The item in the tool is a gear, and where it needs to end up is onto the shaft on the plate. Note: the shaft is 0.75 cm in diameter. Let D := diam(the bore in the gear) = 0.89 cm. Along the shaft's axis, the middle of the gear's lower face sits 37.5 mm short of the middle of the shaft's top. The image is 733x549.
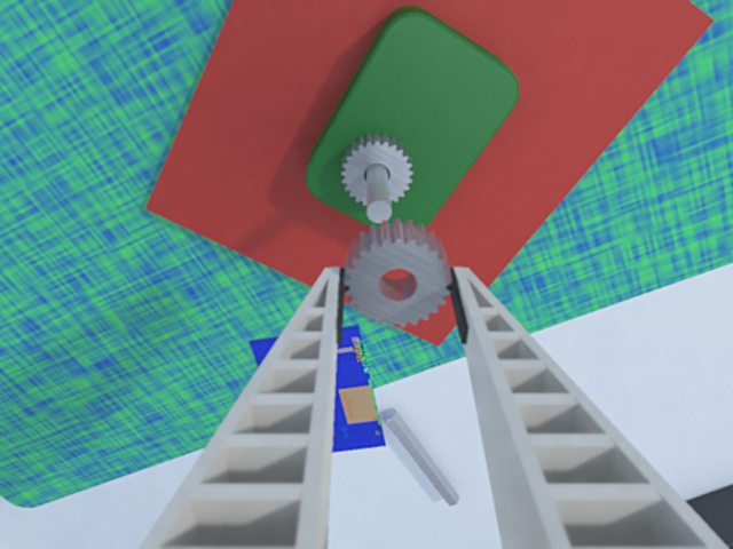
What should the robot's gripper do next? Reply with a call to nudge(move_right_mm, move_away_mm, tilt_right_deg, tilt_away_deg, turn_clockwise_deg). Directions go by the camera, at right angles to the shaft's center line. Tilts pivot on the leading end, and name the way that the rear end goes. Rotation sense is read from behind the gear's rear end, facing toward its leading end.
nudge(-3.4, 4.6, 0, 0, 0)
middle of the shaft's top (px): x=379, y=212
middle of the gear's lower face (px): x=395, y=263
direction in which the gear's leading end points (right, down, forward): [0.00, -0.52, 0.85]
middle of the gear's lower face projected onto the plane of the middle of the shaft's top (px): x=389, y=197
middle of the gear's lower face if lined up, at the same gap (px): x=383, y=280
